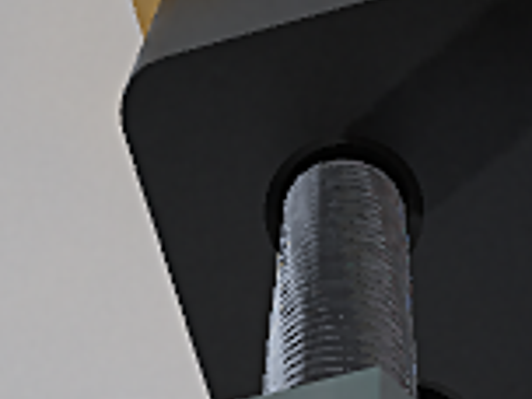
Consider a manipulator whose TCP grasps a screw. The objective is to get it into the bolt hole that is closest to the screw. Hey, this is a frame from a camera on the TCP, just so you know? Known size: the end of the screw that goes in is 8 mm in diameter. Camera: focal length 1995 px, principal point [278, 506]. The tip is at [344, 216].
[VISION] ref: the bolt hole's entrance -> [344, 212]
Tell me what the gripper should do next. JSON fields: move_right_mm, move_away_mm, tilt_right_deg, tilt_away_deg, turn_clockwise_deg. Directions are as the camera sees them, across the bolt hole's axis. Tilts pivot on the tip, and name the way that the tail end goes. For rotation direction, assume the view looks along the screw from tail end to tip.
{"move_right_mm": 0.0, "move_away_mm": 0.3, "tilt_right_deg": 0, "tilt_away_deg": 0, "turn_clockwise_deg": 0}
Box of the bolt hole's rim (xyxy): [277, 148, 410, 275]
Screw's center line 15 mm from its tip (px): [342, 299]
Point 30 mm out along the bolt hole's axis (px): [341, 395]
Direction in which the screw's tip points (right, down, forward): [0.04, -0.45, 0.89]
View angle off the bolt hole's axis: 18.0 degrees
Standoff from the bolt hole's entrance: 1.6 mm
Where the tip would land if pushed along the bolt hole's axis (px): [344, 208]
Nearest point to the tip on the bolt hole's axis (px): [344, 220]
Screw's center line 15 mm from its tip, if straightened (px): [343, 298]
